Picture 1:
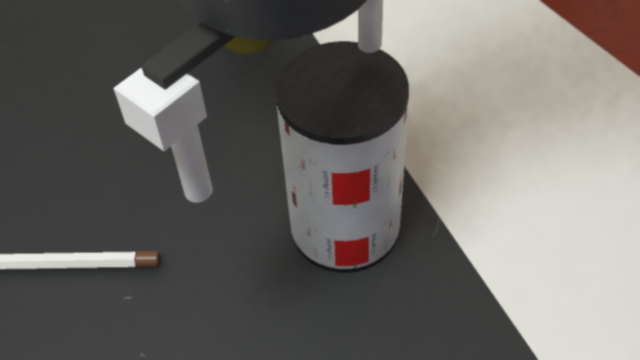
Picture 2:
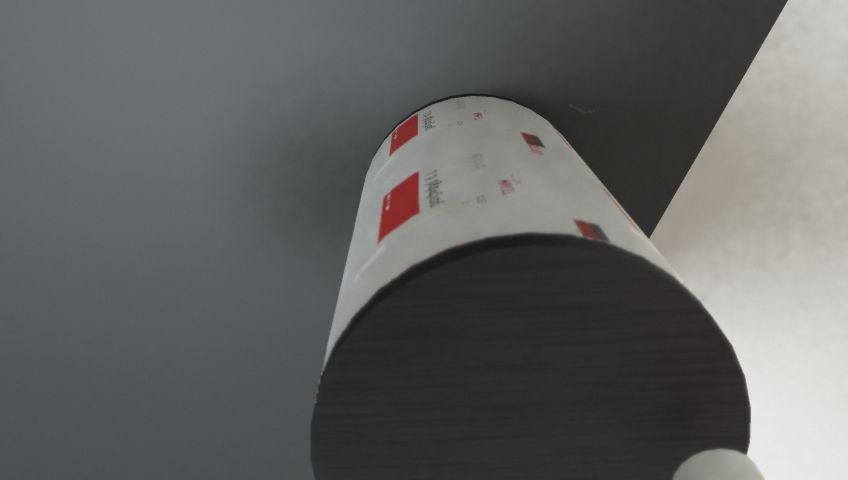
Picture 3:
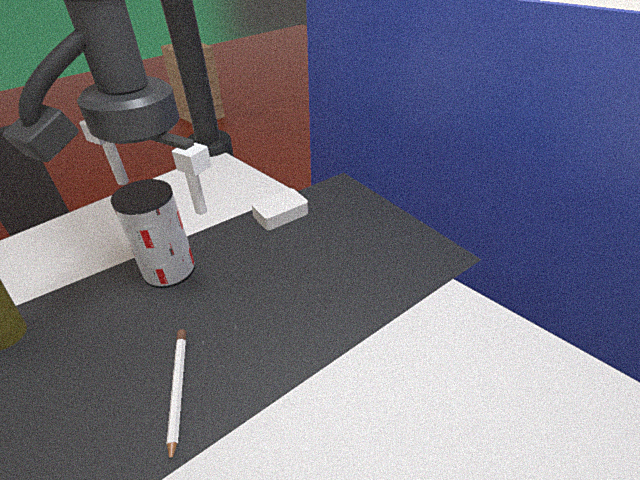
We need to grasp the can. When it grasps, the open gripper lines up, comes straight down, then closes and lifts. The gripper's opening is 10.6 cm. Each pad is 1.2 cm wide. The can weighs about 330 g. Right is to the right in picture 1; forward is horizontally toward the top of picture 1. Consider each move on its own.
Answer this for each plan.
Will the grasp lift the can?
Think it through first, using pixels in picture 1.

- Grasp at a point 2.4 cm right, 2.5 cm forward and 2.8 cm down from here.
Open fingertips: (270, 177) and (404, 57)
Their height above the table: 10.2 cm
Way in: clear.
The fingers overlap it by 2.0 cm from their tips.
Width at the pads: 6.5 cm
Once gripped, the pads press on it head-on.
Weight: about 330 g
Center of mass: (343, 164), 0.1 cm horizontally from the middle of where it's gripped
The pads can hold that.
Answer: Yes

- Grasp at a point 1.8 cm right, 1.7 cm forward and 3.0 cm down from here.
Open fingertips: (257, 193) and (393, 71)
Their height above the table: 10.1 cm
Way in: clear.
The fingers overlap it by 2.1 cm from their tips.
Width at the pads: 6.7 cm
Once gripped, the pads press on it about 5° from head-on.
Weight: about 330 g
Center of mass: (343, 164), 0.1 cm horizontally from the middle of where it's gripped
The pads can hold that.
Answer: Yes

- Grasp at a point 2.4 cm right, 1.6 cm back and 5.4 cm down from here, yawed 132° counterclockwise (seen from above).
Open fingertips: (240, 212) and (449, 205)
Their height above the table: 7.6 cm
Way in: clear.
Between the pads: nothing. They close 0.2 cm to the side of it.
Answer: No

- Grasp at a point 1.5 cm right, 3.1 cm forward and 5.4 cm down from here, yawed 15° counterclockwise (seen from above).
Open fingertips: (280, 211) and (365, 74)
Their height above the table: 7.7 cm
Way in: clear.
The fingers overlap it by 4.5 cm from their tips.
Width at the pads: 6.2 cm
Once gripped, the pads press on it about 15° from head-on.
Weight: about 330 g
Center of mass: (343, 164), 1.1 cm horizontally from the middle of where it's gripped
The pads can hold that.
Answer: Yes
